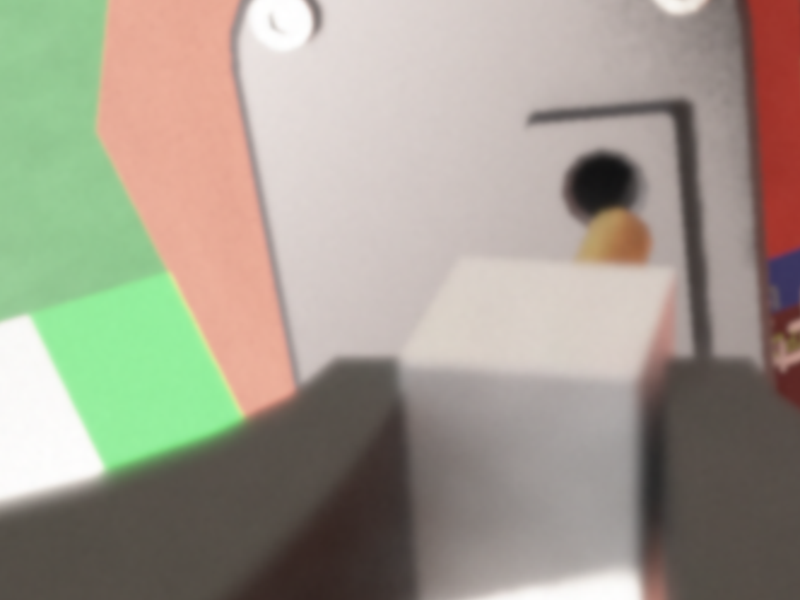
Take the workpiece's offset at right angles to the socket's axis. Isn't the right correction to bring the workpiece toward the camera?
No
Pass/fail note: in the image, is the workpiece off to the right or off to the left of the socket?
Off to the right
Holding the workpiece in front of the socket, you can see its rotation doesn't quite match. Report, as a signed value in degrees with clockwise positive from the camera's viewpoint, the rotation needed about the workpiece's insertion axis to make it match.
-5.1 degrees
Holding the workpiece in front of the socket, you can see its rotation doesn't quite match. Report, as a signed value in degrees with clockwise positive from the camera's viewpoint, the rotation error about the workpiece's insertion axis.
+5.1 degrees
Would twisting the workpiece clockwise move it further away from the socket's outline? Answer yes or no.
Yes
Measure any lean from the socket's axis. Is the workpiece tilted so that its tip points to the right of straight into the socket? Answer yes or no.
yes
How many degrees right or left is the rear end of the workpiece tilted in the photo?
8.2° left.
